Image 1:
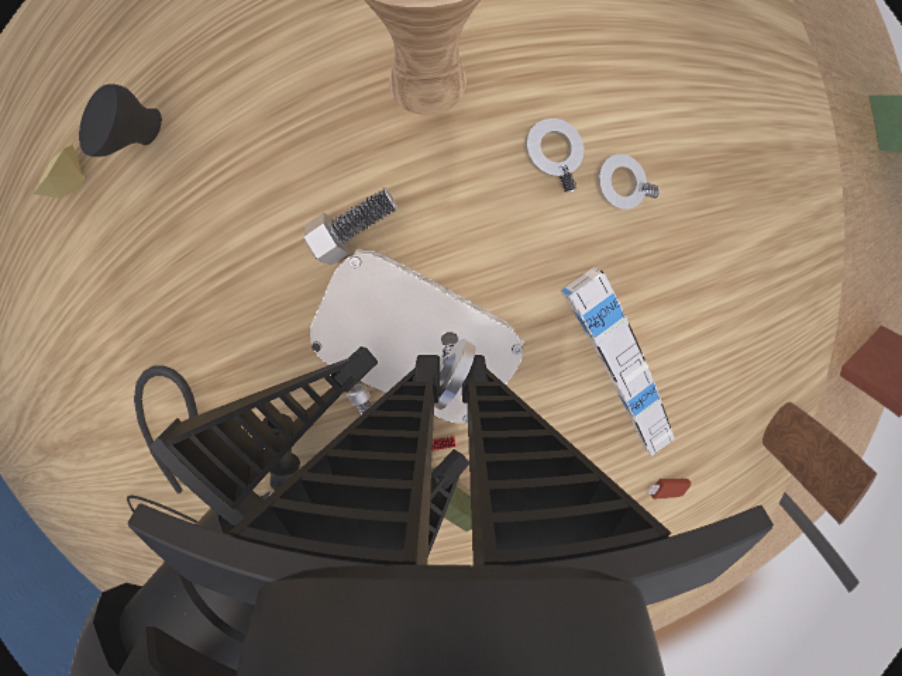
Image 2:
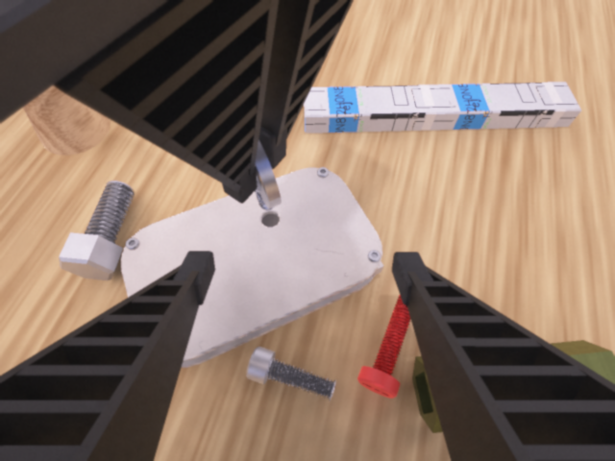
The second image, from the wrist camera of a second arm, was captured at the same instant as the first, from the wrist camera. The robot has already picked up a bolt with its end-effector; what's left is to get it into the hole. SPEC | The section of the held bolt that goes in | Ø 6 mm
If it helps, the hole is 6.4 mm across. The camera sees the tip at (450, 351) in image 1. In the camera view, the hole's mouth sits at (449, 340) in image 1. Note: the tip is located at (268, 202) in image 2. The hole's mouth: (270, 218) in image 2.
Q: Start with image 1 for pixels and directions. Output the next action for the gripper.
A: Swing the bolt's tail end 3° right, pivoting on its tip. Then push it straight in.
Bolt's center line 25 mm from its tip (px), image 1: (450, 384)
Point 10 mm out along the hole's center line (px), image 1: (450, 351)
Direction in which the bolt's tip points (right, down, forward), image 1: [0.00, -0.34, 0.94]
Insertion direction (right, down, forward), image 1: [-0.06, -0.37, 0.93]
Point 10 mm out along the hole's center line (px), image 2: (267, 202)
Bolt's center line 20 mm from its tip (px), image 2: (257, 163)
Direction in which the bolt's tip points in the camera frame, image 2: [0.05, 0.46, 0.88]
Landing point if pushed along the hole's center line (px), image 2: (270, 218)
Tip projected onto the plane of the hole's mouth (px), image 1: (449, 340)
